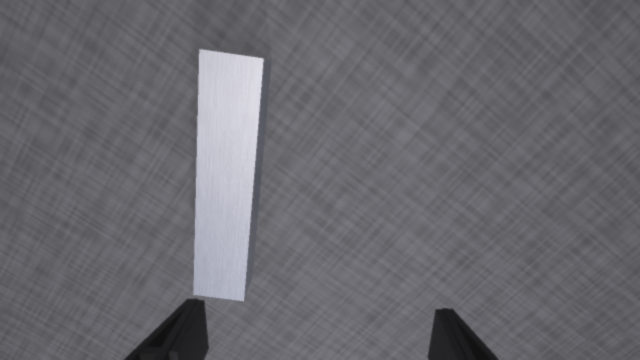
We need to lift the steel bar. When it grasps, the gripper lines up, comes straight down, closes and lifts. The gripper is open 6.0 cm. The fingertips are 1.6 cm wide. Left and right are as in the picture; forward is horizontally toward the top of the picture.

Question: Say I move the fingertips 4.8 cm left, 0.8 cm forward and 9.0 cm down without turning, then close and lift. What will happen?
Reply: It's held firmly, and lifts cleanly.

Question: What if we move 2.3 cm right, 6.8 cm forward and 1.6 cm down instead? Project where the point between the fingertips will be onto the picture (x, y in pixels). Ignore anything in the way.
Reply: (414, 59)

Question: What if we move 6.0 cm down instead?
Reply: (322, 228)

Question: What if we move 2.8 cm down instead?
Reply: (321, 269)

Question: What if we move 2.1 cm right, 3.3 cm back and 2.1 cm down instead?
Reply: (379, 359)

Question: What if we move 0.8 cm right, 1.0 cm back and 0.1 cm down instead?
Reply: (349, 356)

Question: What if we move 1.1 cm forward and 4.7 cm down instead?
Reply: (321, 217)

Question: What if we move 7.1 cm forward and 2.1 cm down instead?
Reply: (320, 47)
